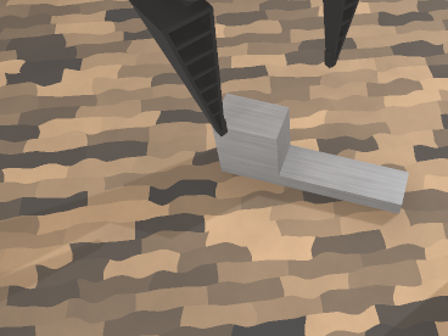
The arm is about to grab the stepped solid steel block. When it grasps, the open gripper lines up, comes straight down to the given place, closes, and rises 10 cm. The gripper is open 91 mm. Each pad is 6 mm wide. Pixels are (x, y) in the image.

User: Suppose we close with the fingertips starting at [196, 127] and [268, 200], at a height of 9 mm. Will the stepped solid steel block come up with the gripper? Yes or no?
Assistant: No
